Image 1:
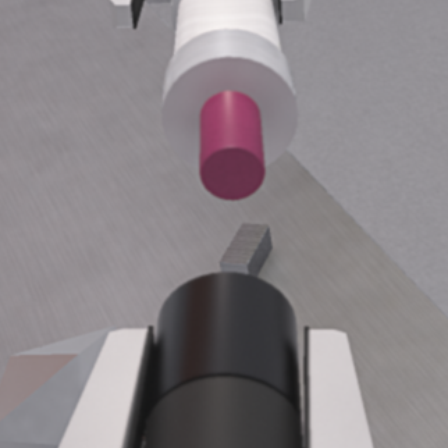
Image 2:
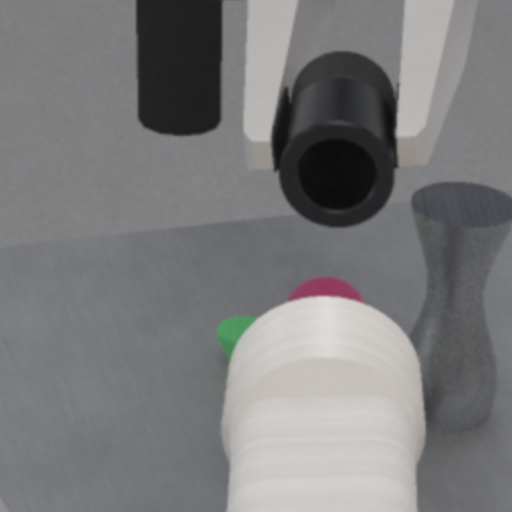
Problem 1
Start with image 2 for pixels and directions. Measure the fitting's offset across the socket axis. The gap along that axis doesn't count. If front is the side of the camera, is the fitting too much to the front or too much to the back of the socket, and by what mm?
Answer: Too much to the back, 1.4 mm.

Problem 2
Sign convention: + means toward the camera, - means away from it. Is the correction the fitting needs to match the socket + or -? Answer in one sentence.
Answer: The correction is +.

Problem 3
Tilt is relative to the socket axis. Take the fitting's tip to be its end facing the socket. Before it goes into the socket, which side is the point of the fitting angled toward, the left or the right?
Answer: It's angled toward the left.
